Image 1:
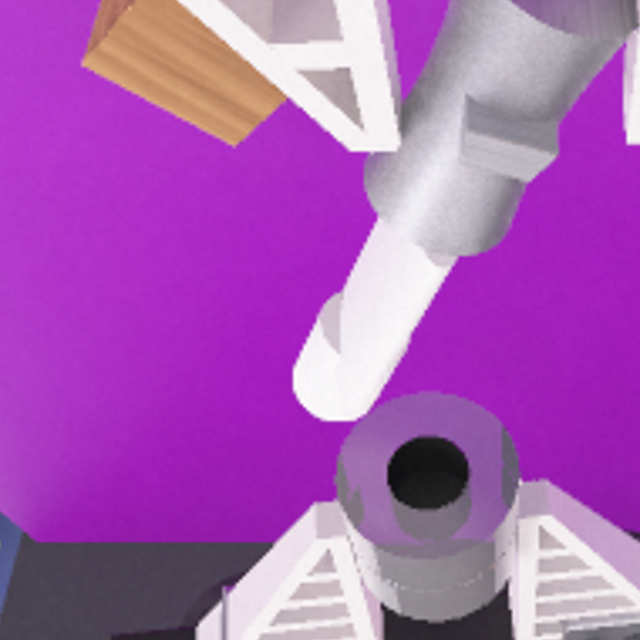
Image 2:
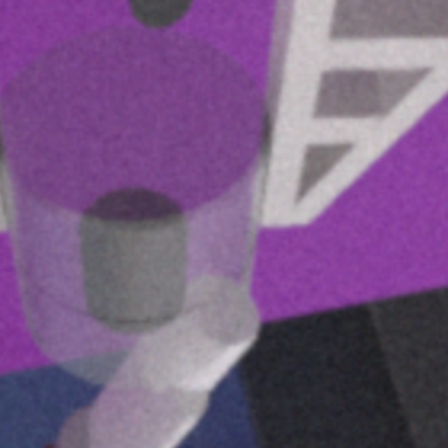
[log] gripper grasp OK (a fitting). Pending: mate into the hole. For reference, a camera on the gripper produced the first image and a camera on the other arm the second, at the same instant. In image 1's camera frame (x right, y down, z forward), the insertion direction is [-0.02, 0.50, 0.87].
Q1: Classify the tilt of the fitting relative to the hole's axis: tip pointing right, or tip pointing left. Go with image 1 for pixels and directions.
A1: left
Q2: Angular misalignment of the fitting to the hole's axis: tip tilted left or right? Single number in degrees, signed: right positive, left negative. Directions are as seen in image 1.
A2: -22
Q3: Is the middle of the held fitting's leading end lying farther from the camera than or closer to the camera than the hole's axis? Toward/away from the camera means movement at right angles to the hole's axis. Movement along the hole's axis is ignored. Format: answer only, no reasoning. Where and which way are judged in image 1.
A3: farther
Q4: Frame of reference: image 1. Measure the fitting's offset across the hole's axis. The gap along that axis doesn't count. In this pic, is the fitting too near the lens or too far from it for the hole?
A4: Too far
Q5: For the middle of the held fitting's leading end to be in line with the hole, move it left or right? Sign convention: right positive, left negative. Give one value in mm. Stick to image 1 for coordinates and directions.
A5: 9
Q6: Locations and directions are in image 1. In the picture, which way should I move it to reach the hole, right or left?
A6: right
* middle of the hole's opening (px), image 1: (428, 472)
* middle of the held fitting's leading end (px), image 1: (333, 386)
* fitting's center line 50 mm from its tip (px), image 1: (493, 92)
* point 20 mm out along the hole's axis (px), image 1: (418, 394)
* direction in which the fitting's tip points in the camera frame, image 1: [-0.40, 0.50, 0.77]
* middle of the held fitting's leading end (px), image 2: (221, 309)
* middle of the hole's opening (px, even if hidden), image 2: (134, 293)
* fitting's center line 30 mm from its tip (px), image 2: (125, 429)
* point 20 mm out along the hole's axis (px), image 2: (136, 394)
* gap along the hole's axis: 12 mm
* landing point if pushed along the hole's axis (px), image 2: (228, 240)
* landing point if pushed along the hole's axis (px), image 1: (345, 433)
